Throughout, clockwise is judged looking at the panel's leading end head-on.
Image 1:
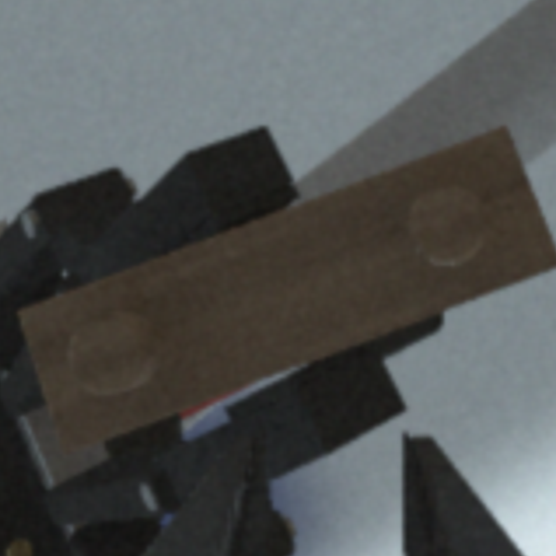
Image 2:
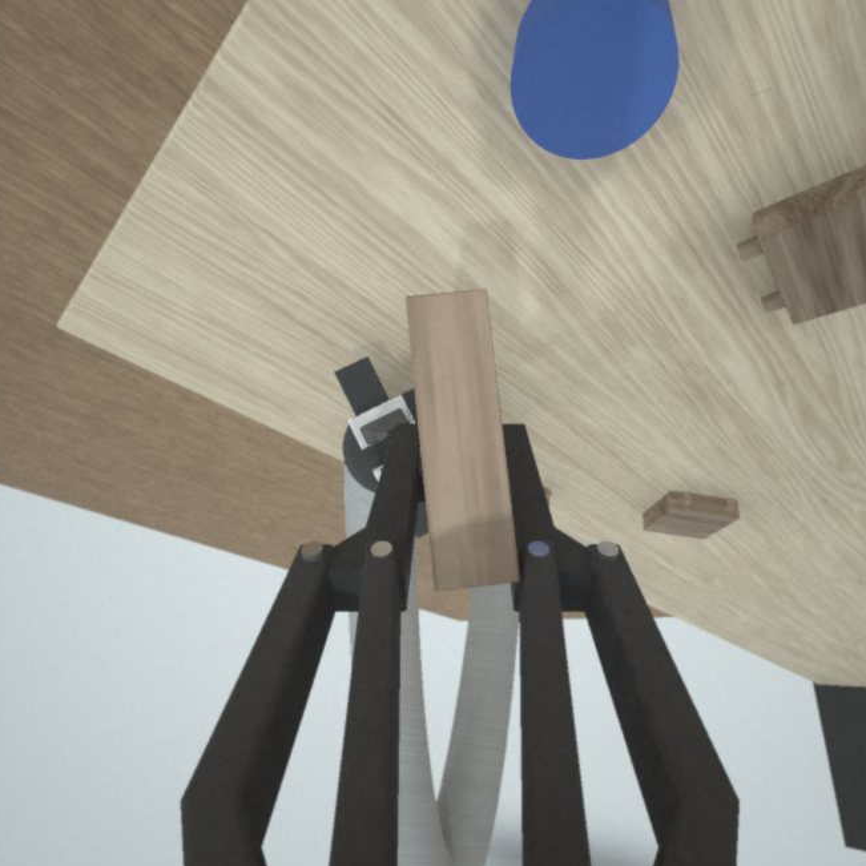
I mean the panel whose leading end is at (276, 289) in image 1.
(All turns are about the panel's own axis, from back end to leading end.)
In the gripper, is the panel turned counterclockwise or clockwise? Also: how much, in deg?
6.1° clockwise
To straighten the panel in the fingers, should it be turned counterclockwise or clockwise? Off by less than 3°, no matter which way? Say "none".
counterclockwise
